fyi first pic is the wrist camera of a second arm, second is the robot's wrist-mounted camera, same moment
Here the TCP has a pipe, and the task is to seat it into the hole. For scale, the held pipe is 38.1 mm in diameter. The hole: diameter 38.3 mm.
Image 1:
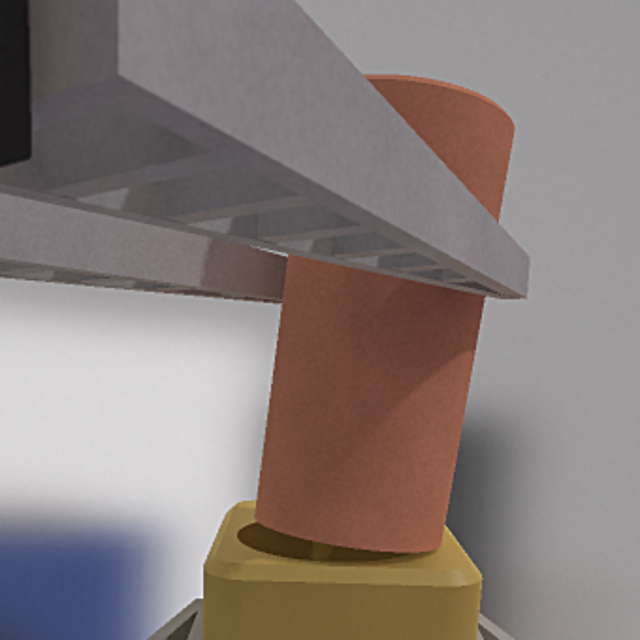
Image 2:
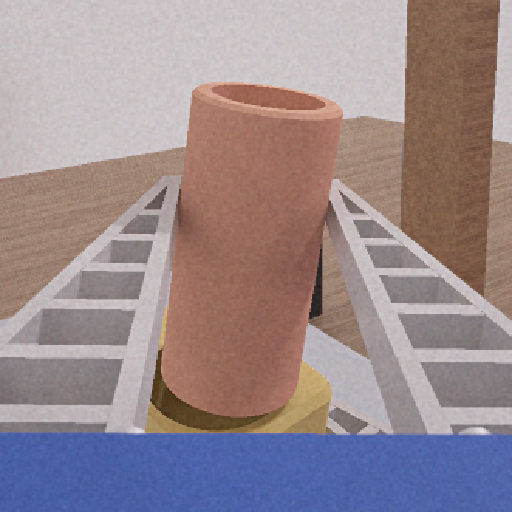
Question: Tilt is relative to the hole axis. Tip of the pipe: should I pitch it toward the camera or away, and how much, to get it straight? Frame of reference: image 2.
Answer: Away, 7°
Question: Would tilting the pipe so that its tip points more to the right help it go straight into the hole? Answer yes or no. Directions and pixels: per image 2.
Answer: yes
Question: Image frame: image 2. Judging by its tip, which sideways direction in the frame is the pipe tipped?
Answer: Left
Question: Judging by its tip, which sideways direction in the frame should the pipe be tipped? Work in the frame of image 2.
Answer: Right
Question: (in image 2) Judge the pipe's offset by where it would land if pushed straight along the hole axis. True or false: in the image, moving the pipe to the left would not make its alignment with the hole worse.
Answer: True
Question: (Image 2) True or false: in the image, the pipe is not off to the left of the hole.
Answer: True
